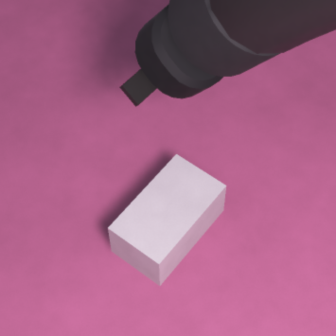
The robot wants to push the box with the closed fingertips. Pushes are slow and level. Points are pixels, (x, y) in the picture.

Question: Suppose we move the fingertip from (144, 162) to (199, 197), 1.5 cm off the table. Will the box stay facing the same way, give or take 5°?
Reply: No.
